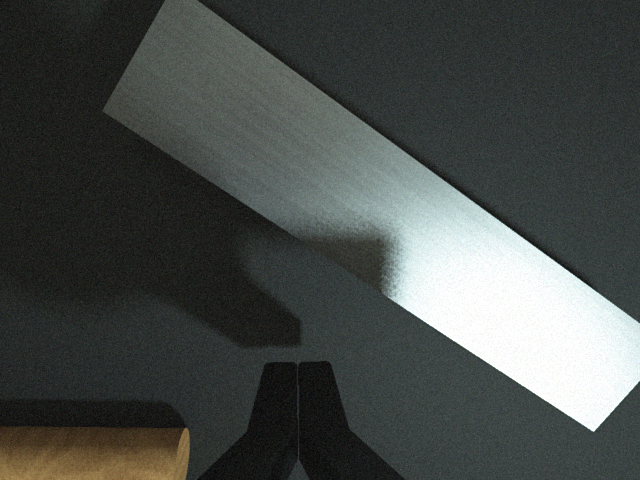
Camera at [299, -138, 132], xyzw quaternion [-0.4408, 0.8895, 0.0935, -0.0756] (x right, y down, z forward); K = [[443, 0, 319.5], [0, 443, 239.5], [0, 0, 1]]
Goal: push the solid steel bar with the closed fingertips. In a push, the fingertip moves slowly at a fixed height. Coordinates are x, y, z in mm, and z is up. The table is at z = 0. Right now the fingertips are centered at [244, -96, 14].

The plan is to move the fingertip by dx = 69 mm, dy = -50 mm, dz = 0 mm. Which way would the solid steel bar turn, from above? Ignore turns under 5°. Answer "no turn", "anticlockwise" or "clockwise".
clockwise

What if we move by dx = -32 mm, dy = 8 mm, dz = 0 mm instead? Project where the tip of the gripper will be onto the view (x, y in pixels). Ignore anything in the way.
[340, 462]
